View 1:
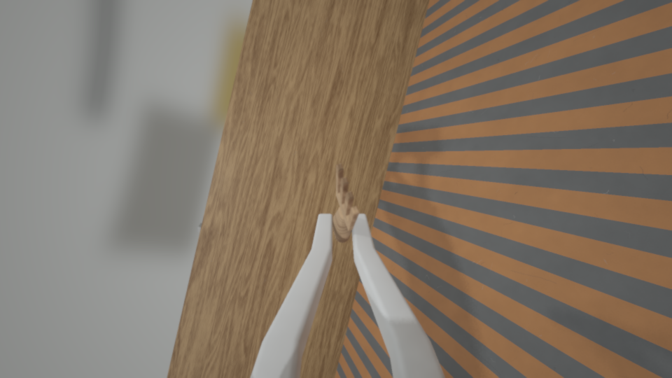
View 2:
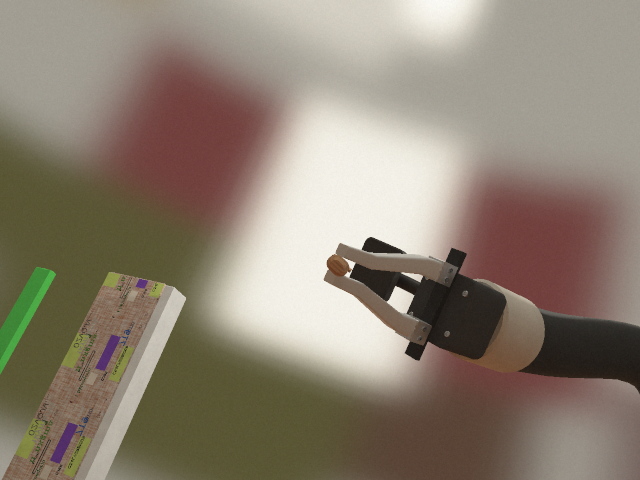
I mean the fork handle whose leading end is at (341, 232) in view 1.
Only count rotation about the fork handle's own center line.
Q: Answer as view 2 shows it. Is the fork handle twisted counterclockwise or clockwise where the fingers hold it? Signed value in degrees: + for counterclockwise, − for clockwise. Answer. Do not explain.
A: -18
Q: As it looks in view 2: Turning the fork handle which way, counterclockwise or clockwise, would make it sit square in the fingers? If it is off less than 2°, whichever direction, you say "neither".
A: Counterclockwise
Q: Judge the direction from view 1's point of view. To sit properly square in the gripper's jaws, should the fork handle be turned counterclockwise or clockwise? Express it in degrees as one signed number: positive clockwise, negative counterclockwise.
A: 18
